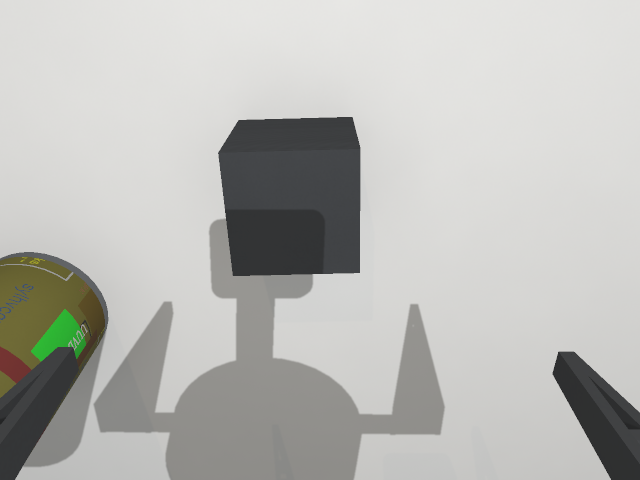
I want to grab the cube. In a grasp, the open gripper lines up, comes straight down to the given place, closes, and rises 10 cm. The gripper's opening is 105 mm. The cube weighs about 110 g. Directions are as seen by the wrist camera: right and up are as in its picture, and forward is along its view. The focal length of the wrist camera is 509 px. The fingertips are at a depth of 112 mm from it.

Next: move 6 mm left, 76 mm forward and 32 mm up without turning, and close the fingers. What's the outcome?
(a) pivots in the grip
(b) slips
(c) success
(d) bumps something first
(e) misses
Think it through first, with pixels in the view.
Open fingertips: [157, 222] and [442, 225]
Their height above the table: 52 mm
Way in: clear.
Between the pads: nothing. They close 2 mm short of it.
Answer: e
